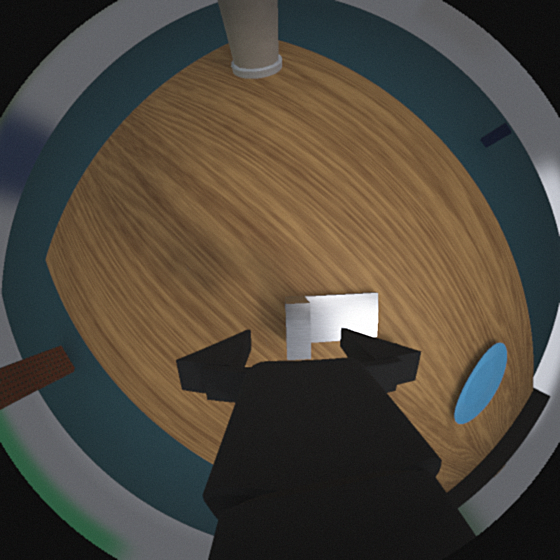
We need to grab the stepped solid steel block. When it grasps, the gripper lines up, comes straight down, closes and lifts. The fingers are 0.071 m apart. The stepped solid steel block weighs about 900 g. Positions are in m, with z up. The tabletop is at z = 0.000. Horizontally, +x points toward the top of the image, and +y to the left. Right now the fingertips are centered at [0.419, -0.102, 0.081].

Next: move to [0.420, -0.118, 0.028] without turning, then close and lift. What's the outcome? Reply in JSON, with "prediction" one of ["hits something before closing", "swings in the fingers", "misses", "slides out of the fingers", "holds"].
{"prediction": "holds"}

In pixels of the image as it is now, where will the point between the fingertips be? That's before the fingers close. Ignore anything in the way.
[308, 321]

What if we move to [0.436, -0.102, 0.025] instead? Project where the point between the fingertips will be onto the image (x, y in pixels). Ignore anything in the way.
[293, 305]

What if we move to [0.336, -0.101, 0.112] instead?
[295, 441]
